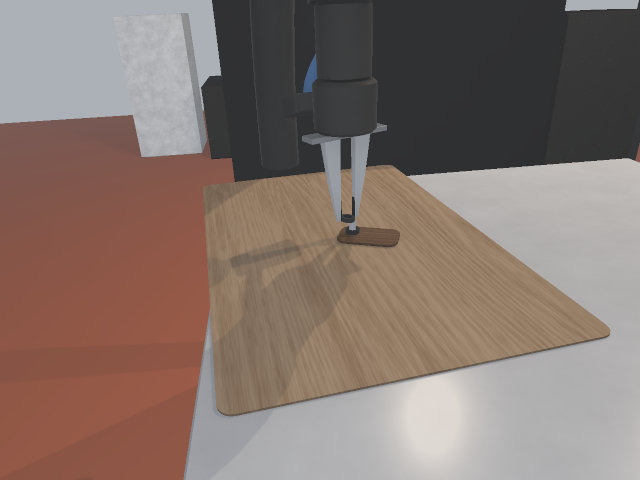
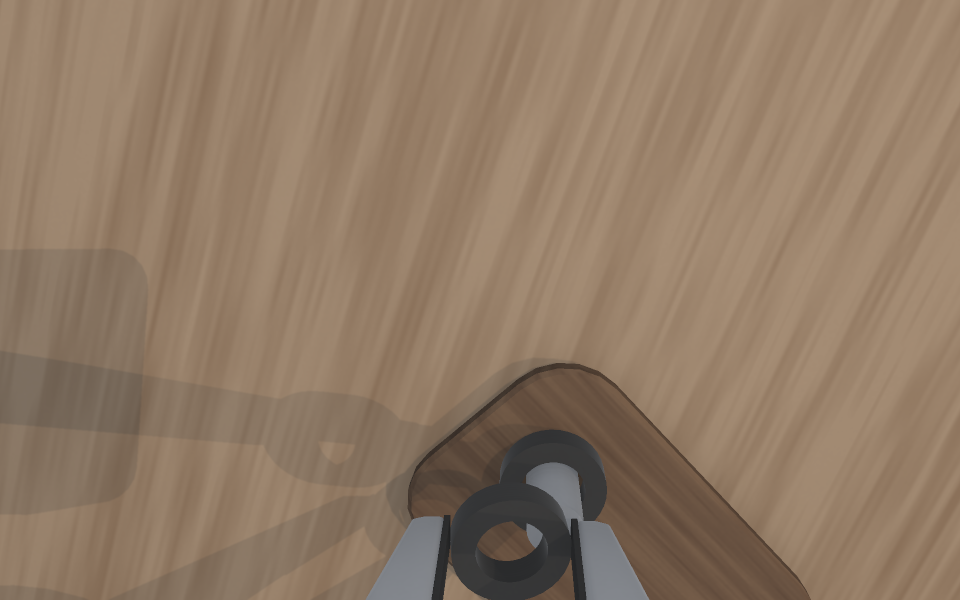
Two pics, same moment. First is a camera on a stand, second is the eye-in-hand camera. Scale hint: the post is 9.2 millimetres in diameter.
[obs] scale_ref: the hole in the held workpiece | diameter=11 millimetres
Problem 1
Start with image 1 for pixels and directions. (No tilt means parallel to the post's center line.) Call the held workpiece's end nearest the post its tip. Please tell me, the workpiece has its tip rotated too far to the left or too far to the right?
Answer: Too far to the left.

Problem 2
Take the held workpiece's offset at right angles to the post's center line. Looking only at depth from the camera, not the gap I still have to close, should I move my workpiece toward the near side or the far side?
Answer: Toward the far side.

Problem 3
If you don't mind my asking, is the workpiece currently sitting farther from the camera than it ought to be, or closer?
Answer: closer

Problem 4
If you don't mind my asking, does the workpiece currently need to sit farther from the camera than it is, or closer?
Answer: farther

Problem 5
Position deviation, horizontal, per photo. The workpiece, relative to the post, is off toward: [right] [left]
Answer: Left

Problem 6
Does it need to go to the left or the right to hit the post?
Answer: right

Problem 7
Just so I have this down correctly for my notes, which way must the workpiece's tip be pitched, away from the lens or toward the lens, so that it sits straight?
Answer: Away

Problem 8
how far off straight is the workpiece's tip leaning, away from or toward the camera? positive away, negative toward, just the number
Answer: -2°
